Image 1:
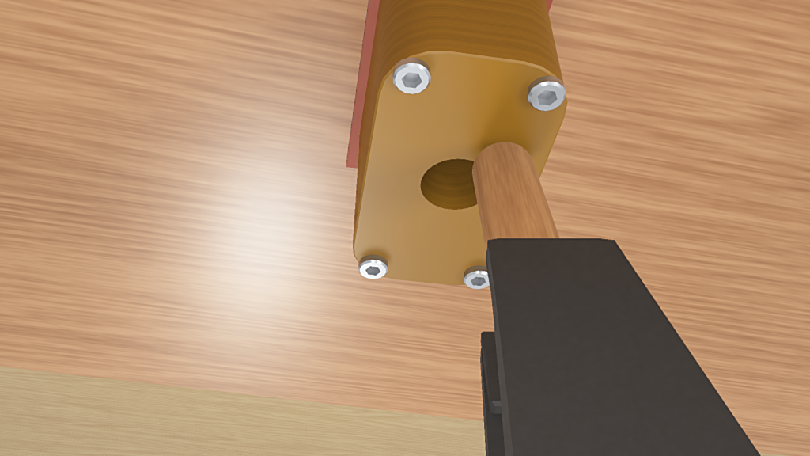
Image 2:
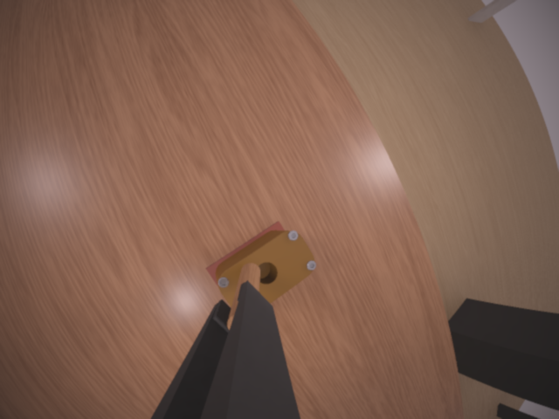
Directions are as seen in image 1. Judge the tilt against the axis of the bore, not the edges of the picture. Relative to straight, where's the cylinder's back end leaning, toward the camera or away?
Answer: It's leaning toward the camera.
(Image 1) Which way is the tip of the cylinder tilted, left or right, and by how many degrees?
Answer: Left, 3 degrees
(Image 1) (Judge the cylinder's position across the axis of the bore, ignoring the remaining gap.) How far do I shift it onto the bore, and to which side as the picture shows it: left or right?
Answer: 10 mm to the left
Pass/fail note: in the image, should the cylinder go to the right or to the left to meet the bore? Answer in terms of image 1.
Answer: To the left
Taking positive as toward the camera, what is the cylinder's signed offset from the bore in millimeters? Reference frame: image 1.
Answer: +5 mm
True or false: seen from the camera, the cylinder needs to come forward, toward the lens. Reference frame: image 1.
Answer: False
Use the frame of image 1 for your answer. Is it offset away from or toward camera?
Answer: Toward
